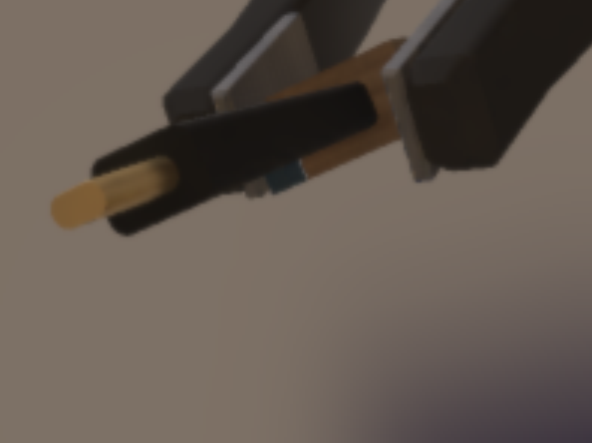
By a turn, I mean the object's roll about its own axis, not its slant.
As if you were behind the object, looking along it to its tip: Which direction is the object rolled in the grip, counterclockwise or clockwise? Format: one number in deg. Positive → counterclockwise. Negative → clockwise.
-15.9

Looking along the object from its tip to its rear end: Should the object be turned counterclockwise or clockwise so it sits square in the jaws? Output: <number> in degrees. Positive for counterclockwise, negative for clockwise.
-15.9

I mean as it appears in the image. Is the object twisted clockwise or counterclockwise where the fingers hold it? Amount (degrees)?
counterclockwise, 15.9°
